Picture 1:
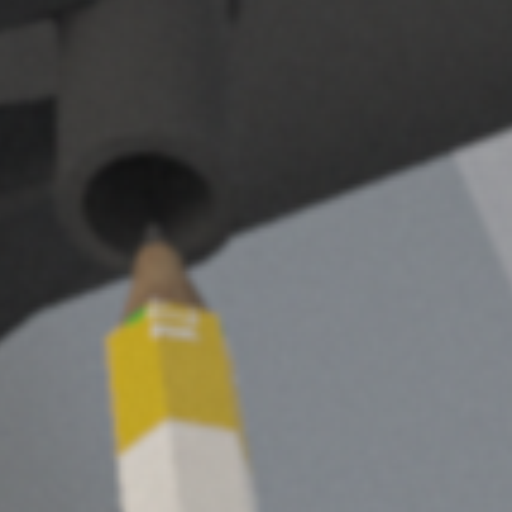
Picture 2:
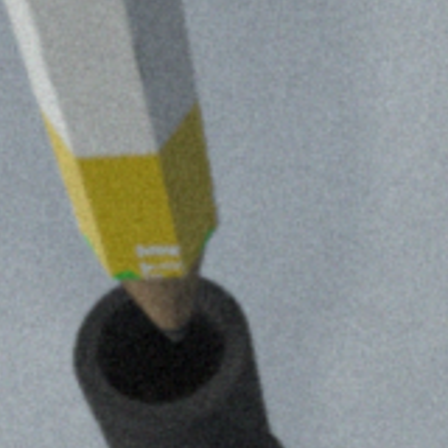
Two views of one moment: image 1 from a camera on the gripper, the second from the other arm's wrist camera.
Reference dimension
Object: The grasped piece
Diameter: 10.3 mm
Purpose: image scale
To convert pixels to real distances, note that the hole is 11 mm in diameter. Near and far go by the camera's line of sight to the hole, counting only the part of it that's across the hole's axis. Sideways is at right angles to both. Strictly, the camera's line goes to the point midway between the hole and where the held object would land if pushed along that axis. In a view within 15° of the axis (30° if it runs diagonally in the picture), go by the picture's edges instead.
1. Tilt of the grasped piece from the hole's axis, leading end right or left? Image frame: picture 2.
left

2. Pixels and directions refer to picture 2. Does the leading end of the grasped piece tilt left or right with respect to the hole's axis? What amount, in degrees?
2° left

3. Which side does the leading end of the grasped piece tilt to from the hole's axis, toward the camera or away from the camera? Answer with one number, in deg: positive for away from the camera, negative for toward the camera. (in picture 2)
-3
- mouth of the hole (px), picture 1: (149, 206)
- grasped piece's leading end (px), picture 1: (154, 230)
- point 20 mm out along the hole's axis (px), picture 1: (153, 360)
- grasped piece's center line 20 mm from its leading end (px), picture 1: (175, 385)
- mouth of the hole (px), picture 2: (161, 345)
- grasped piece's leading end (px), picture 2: (177, 336)
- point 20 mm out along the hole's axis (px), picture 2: (118, 217)
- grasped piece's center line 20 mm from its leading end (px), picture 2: (141, 192)
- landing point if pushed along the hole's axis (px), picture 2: (180, 343)
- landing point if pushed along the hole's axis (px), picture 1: (154, 221)
